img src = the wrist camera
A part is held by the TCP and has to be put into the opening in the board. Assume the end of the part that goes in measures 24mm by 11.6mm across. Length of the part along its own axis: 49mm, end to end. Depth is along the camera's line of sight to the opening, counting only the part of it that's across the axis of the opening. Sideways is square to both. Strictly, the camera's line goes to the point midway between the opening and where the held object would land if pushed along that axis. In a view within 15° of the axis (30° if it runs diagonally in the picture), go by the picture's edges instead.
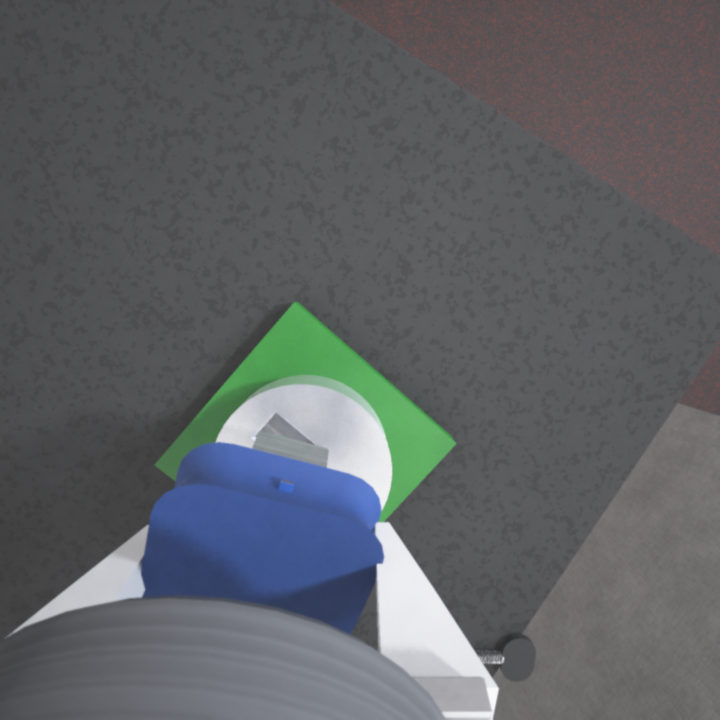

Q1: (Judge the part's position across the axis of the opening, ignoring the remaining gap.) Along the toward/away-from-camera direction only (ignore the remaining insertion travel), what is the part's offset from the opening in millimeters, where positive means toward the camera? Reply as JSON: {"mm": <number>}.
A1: {"mm": 8.5}
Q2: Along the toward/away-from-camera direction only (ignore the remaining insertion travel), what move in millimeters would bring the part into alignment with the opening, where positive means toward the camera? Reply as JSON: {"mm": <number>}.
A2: {"mm": -8.5}
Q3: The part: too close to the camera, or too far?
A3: Too close
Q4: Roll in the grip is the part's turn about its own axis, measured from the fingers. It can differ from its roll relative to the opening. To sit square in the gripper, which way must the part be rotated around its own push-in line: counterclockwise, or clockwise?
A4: It must be rotated counterclockwise, by 17.6 degrees.
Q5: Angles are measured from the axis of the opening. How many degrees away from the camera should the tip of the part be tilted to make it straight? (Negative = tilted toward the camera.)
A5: 15.3°
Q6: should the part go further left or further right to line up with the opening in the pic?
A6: further left
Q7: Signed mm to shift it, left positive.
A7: 1.3 mm
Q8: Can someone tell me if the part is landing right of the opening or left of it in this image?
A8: It's landing right of it.
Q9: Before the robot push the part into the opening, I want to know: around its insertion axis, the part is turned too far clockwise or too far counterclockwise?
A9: Too far counterclockwise
